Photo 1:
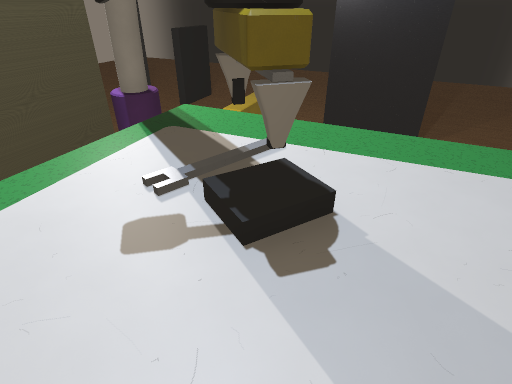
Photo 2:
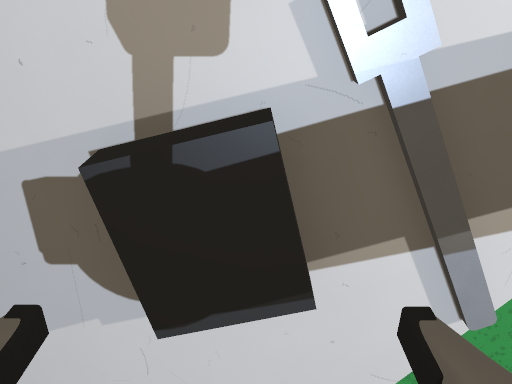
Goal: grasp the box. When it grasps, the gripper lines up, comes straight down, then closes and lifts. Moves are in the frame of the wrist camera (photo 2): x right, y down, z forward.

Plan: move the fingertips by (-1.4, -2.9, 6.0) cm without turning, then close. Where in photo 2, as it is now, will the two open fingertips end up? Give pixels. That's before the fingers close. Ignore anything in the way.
(85, 212) and (320, 214)

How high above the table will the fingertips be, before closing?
1.5 cm

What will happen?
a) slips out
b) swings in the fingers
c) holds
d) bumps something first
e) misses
c
